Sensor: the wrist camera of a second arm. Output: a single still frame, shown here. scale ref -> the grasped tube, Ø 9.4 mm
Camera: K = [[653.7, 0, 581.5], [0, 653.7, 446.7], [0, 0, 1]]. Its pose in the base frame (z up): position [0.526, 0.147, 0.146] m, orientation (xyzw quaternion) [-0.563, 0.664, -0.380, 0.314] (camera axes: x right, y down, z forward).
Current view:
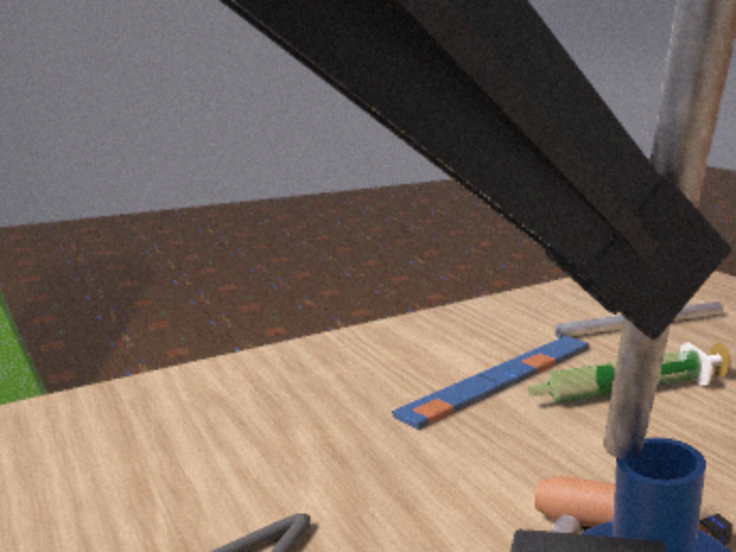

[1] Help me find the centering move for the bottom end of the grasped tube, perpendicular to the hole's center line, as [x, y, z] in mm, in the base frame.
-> [-4.9, -7.9, 0.0]

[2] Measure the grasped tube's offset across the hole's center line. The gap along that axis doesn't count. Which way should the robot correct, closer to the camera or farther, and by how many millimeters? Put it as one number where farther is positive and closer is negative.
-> -2.5 mm

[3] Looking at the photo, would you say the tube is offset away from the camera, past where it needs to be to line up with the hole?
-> Yes

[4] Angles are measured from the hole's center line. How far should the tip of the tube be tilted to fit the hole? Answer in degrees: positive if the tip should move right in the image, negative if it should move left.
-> +6°

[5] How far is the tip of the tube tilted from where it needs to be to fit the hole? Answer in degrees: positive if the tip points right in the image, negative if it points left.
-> -6°

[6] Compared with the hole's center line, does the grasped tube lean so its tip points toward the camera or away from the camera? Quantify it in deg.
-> Away, 12°

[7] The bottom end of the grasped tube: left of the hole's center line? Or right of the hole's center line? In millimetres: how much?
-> Left, 8.9 mm

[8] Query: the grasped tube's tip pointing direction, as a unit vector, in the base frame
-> [0.23, 0.05, -0.97]

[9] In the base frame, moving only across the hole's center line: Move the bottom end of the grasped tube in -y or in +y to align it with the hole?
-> -y
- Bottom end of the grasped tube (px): [623, 445]
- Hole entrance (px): [660, 459]
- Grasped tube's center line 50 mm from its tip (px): [662, 246]
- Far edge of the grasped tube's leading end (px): [624, 432]
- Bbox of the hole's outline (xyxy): [625, 441, 696, 479]
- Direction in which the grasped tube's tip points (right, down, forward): [-0.10, 0.72, 0.69]
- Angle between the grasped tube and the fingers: 50°
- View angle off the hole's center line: 58°
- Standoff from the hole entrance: 1.7 mm
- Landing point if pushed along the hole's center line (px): [622, 451]
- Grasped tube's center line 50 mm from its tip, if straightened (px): [634, 224]
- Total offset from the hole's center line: 9.3 mm
